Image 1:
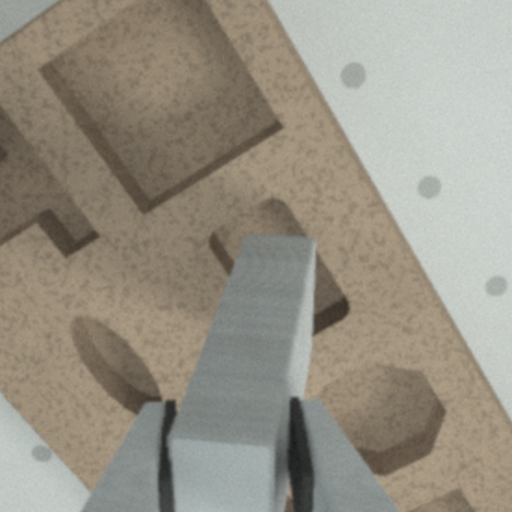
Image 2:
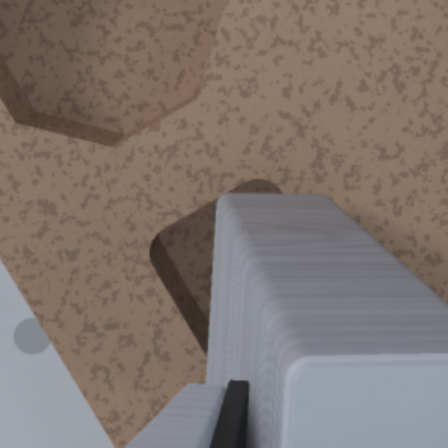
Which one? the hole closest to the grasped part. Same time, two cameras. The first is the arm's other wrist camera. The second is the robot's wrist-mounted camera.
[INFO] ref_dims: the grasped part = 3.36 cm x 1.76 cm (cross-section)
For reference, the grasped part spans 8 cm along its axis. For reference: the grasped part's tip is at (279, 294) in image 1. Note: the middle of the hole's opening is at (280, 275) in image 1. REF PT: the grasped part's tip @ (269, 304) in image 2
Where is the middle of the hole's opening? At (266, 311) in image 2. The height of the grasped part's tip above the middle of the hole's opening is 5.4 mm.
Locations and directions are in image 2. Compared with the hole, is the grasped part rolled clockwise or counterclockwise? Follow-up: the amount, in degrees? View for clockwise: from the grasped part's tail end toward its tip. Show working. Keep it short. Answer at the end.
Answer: Across its tip, its midline runs from (215, 305) to (322, 304)
Matched to the hole, that would run from (222, 334) to (315, 275)
So it's rolled about 33° clockwise
Answer: clockwise, 33°

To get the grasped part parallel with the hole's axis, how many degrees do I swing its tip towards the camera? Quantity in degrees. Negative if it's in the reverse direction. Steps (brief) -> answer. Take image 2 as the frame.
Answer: If it were straight, the grasped part would be seen about 19° from end-on
It's seen about 16° from end-on
Its tail end leans 19 - 16 = 3° closer to the camera, so its tip points farther from the camera
Answer: 3

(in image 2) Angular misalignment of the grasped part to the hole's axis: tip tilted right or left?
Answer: left

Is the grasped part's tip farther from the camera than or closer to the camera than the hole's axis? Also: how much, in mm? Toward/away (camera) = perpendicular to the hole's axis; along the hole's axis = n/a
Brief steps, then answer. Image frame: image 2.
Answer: Image 2: tip at (269, 304), hole at (266, 311)
Image 1: tip at (279, 294), hole at (280, 275)
Let g be the gap along the axis, d the offset away from image 2's camera, and s the offset to the right in image 2
s ≈ 0.4 mm
In image 2 it looks -1.0 mm out along the axis: 0.33 g + 0.95 d = -1.0
In image 1 it looks 4.7 mm out along the axis: 0.39 g - 0.92 d = 4.7
Solving: g = 5.3 mm, d = -2.9 mm
Answer: closer, 2.9 mm

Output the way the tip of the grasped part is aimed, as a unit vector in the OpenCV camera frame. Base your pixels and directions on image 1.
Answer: [0.11, -0.52, 0.85]

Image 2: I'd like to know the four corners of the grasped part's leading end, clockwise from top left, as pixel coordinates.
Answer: (221, 196), (327, 198), (316, 411), (208, 414)

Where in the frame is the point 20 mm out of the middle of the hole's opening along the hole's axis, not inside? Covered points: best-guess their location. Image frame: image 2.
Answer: (264, 361)

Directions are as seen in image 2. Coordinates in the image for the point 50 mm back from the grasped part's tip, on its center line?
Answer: (325, 432)

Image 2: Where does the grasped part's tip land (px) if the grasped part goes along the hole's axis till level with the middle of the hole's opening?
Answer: (269, 293)

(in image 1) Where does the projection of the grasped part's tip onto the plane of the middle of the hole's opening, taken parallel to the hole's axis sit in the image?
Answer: (279, 286)
